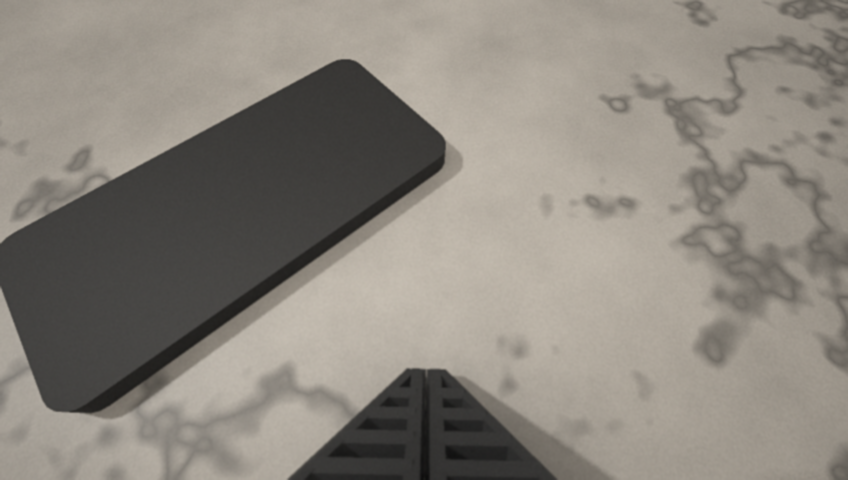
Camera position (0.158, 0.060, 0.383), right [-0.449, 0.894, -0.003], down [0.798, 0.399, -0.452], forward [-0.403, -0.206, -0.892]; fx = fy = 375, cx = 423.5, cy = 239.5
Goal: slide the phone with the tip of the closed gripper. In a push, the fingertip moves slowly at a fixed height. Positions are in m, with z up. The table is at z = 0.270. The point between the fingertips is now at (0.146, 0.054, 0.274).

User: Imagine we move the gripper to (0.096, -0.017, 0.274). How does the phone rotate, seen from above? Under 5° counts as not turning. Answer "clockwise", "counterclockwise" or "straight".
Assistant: counterclockwise

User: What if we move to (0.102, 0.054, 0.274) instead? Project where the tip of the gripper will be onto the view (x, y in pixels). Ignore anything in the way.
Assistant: (487, 247)

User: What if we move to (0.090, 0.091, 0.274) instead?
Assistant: (608, 263)

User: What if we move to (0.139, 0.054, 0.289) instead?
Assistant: (438, 342)

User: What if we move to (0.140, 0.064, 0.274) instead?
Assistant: (467, 372)

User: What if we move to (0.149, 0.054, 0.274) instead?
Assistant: (420, 388)
